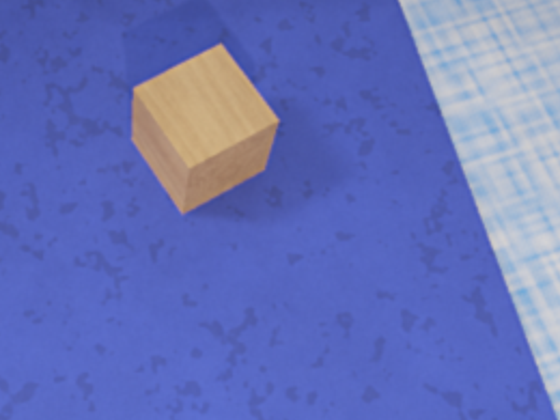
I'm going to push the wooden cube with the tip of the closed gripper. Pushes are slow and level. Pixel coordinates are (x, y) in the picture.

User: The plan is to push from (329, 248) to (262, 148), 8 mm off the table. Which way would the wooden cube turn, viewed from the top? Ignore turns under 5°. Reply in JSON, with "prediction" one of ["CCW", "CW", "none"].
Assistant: {"prediction": "CCW"}
